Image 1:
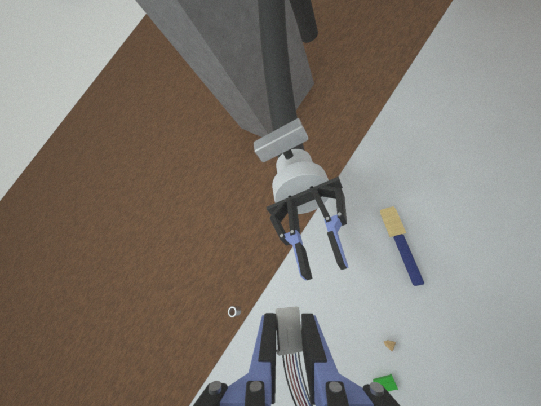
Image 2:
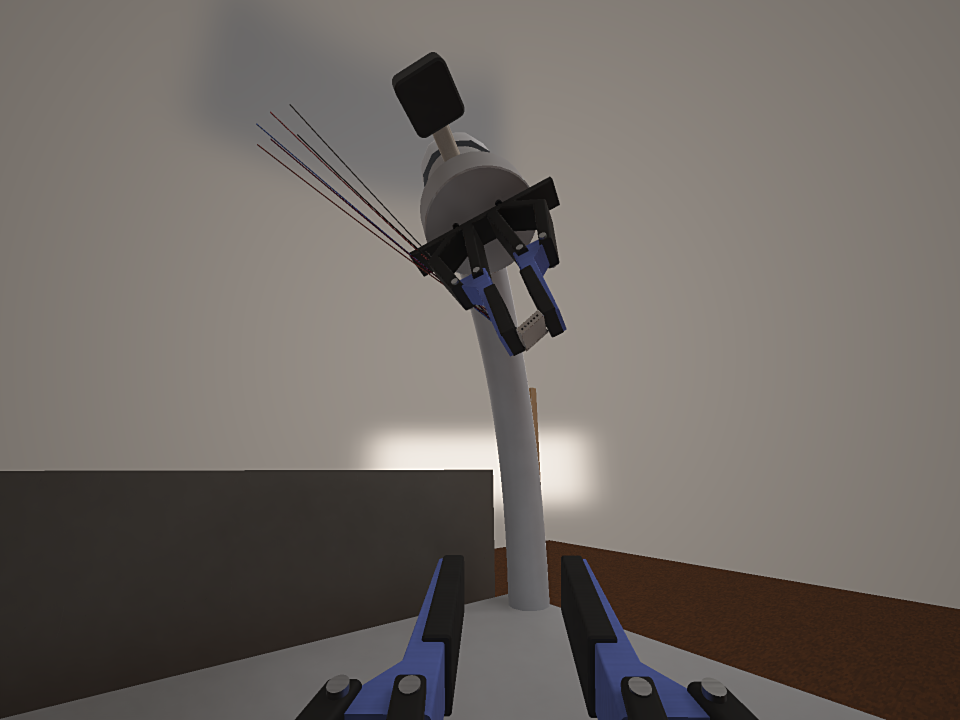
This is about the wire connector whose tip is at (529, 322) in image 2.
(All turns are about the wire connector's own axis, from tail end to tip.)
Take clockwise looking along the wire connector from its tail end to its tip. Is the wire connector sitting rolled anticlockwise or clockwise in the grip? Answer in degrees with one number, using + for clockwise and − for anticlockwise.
19
